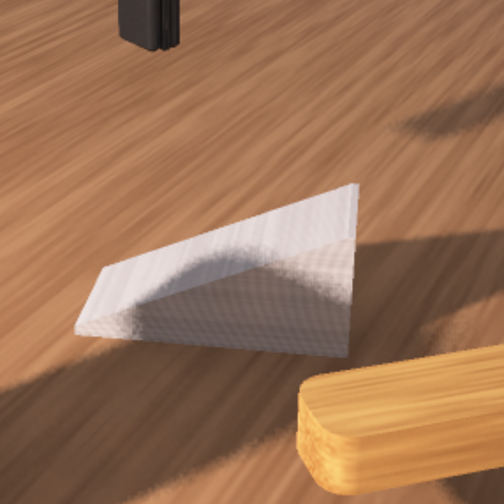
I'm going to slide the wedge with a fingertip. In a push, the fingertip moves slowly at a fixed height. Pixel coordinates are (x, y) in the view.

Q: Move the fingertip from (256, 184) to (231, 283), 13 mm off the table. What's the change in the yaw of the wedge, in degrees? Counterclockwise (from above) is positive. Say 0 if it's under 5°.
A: 28
